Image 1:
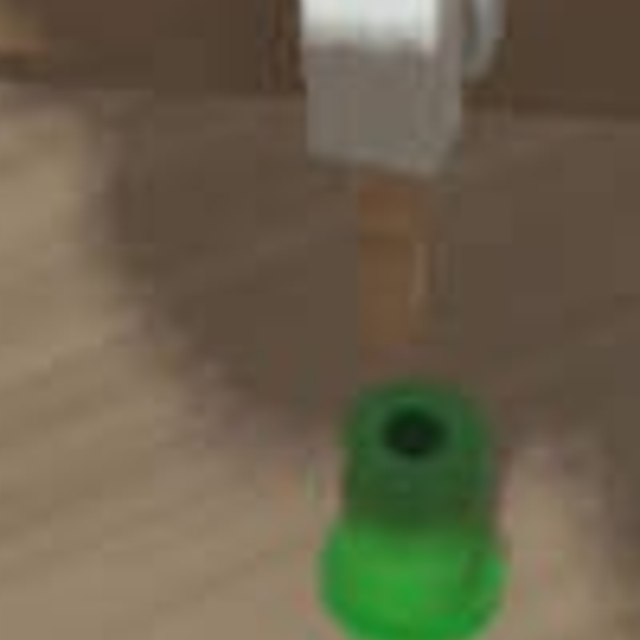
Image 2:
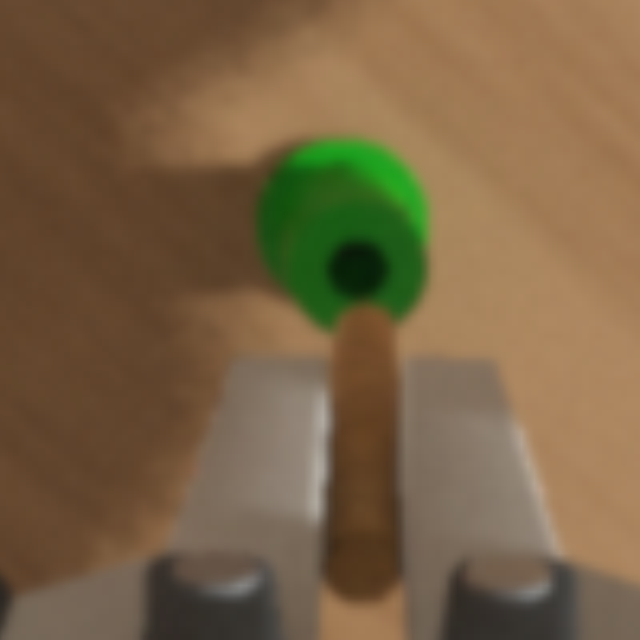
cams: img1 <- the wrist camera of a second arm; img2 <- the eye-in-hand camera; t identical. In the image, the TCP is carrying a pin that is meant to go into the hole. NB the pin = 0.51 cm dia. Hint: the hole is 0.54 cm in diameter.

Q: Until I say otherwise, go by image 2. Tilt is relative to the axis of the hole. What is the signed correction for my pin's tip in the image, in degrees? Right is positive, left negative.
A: -5°

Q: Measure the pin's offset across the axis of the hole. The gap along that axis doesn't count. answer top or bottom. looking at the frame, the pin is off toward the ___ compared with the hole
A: bottom

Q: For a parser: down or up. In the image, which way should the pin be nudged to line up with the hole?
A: up

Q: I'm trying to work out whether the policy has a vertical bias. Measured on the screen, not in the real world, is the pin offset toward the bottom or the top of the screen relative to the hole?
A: Bottom

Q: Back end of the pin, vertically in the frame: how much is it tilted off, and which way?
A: 3°, down
